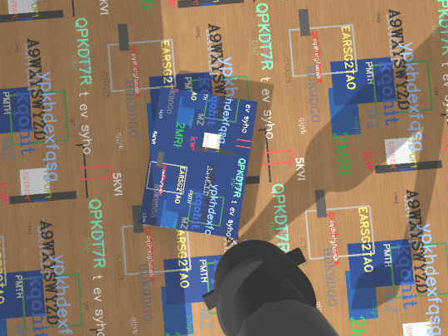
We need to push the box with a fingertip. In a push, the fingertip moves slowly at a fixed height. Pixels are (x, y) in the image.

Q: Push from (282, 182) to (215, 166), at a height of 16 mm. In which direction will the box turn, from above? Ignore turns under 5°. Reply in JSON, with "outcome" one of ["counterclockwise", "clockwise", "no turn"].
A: {"outcome": "no turn"}

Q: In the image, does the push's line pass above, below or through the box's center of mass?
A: Through it

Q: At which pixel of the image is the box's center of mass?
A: (198, 162)

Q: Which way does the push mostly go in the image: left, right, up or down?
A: left
